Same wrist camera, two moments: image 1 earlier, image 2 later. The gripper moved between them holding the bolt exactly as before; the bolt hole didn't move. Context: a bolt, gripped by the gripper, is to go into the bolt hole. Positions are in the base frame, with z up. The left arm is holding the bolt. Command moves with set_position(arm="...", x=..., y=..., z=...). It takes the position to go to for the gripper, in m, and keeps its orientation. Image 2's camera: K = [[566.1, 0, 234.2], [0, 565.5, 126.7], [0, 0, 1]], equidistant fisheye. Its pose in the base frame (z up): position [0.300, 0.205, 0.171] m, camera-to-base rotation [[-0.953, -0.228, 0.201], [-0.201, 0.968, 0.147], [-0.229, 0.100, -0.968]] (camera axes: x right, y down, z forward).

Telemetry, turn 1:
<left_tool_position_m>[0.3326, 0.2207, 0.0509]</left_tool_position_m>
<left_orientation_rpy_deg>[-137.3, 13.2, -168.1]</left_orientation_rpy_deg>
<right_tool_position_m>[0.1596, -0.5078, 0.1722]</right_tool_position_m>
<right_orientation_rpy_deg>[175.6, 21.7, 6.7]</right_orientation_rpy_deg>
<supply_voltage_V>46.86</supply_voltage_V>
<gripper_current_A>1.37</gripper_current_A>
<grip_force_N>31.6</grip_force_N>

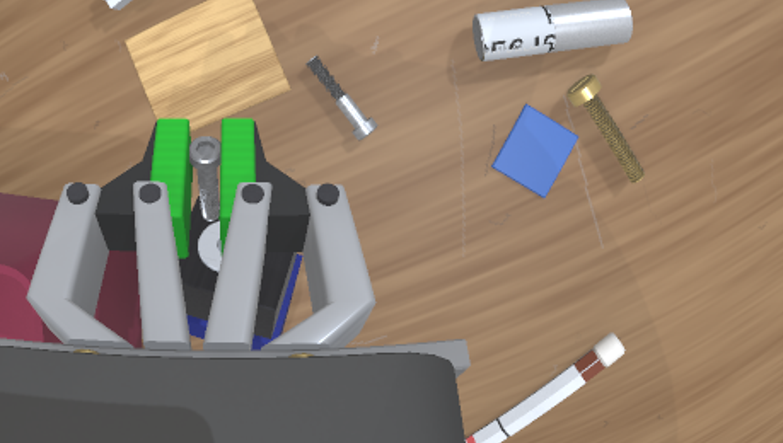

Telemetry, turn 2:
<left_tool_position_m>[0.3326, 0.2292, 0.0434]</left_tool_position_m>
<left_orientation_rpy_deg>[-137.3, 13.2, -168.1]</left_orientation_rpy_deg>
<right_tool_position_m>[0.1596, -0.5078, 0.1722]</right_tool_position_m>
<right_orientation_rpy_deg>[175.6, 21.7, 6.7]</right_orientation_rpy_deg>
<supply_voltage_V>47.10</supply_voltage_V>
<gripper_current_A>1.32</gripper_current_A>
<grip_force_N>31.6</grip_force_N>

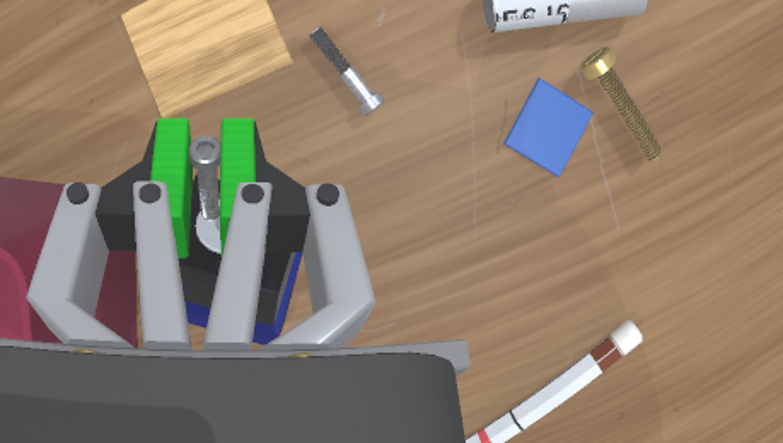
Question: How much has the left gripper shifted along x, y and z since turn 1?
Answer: [0.0000, 0.0085, -0.0075]
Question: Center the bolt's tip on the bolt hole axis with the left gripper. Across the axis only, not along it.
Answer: set_position(arm="left", x=0.3280, y=0.2291, z=0.0433)
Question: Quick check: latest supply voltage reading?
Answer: 47.10 V
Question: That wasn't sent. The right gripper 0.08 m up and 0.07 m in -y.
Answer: set_position(arm="right", x=0.1596, y=-0.5778, z=0.2522)
